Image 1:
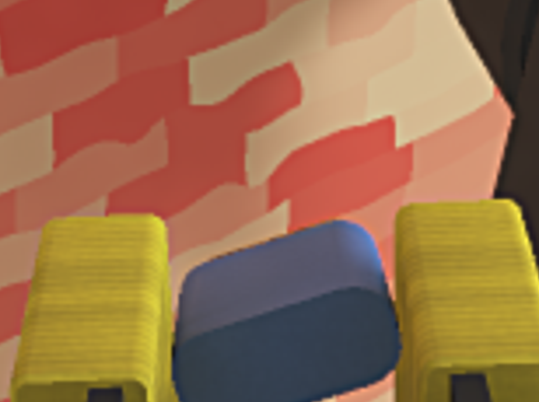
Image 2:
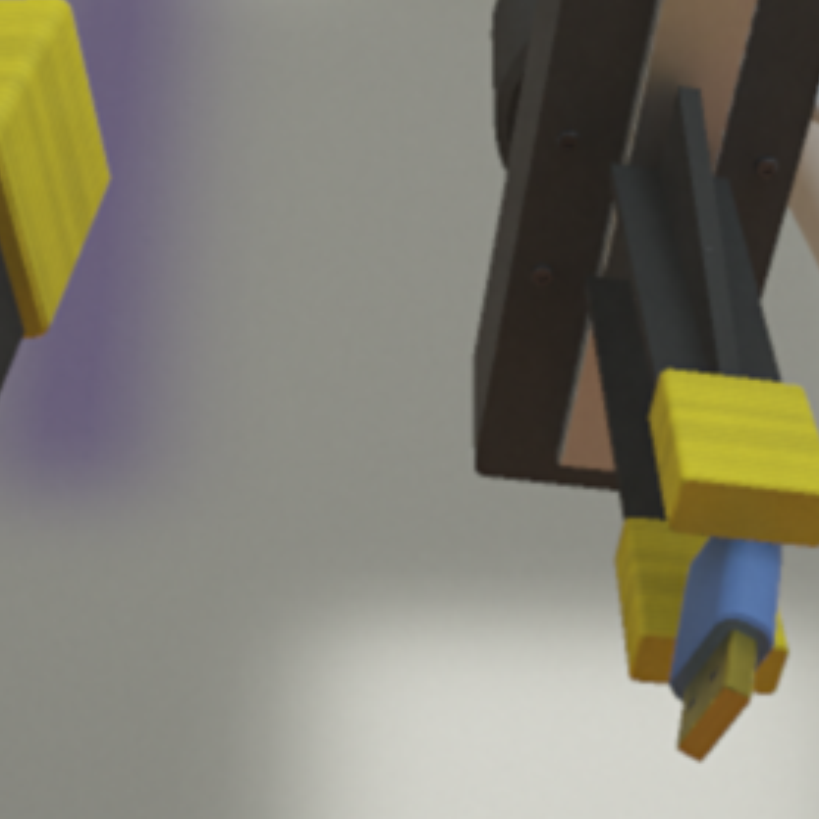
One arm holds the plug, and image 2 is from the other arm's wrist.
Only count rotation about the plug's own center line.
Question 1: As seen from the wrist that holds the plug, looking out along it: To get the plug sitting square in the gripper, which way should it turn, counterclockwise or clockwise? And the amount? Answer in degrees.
clockwise, 16°
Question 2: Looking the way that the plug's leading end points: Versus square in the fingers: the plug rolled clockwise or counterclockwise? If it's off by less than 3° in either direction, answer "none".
counterclockwise
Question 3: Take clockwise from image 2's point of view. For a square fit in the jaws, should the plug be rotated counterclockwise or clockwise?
counterclockwise
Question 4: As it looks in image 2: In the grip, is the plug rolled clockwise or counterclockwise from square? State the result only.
clockwise
